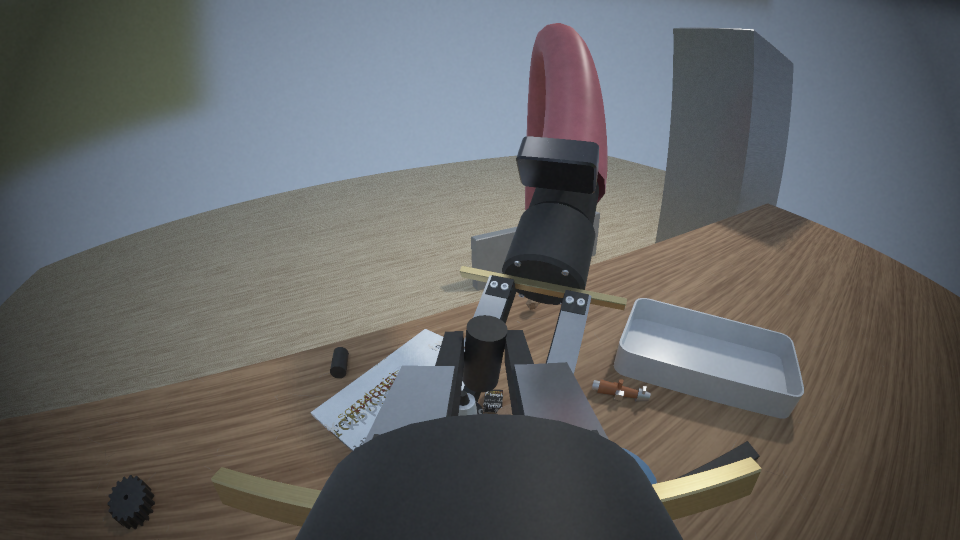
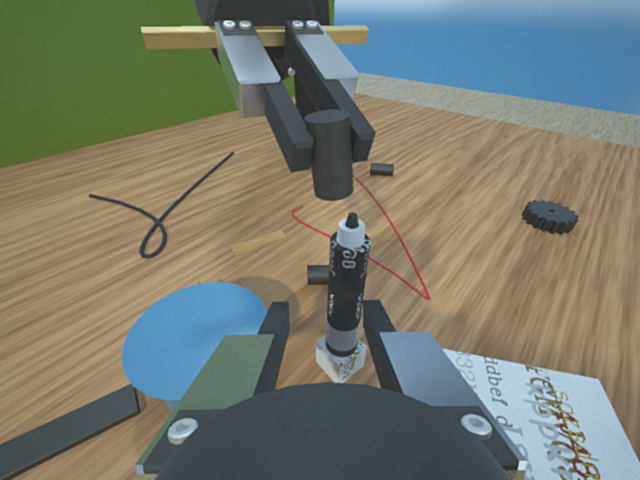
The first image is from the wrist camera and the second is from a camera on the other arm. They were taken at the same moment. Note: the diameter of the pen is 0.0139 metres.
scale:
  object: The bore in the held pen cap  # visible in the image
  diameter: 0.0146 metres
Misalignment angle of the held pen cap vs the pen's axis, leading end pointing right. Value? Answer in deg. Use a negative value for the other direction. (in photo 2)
7
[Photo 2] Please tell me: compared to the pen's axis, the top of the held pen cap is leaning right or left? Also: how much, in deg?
7° left
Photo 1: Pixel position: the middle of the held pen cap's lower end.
[480, 379]
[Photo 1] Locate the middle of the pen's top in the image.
[462, 393]
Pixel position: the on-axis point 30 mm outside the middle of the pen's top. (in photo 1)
[459, 349]
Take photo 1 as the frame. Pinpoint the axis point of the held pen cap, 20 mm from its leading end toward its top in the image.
[484, 349]
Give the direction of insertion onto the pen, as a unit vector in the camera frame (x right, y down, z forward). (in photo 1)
[0.03, 0.89, 0.45]
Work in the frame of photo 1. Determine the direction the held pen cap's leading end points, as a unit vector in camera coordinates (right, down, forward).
[-0.09, 0.87, 0.49]
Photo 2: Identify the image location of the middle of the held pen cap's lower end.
[334, 191]
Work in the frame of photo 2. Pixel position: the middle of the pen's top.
[352, 214]
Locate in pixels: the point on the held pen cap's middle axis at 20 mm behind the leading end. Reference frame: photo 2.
[330, 148]
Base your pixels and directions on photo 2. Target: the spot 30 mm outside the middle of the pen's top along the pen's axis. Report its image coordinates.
[358, 153]
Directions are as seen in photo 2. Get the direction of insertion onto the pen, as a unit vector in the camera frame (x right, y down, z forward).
[-0.01, 0.80, 0.60]
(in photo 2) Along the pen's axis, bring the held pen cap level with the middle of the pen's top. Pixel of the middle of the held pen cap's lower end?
[332, 215]
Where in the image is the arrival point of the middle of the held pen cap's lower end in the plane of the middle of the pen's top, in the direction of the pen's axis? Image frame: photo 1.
[480, 396]
